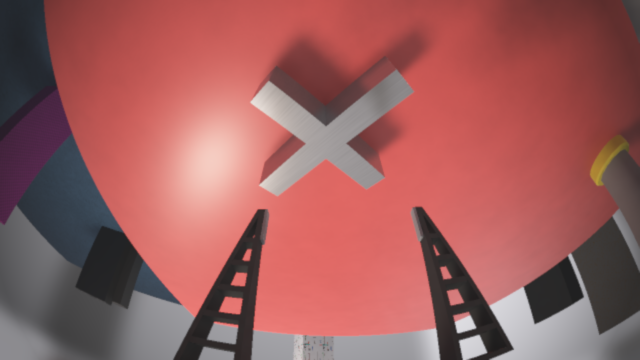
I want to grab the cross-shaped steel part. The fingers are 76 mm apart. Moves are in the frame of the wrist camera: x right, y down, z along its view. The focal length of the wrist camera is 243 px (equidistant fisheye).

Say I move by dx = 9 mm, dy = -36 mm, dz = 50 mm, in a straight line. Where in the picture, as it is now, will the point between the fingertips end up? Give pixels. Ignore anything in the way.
[347, 153]

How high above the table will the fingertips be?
15 mm

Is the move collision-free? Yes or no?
No

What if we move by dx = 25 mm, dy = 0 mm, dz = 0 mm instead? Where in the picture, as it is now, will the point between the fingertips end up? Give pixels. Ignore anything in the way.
[387, 210]

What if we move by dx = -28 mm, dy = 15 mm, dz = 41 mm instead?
[294, 225]

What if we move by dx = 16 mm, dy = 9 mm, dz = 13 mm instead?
[366, 224]

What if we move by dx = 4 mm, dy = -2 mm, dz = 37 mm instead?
[343, 201]

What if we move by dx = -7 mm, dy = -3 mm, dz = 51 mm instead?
[325, 197]

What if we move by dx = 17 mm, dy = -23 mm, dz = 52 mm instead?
[358, 170]

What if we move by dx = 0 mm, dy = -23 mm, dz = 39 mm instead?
[336, 170]

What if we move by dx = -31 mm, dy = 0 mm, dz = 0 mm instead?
[282, 211]
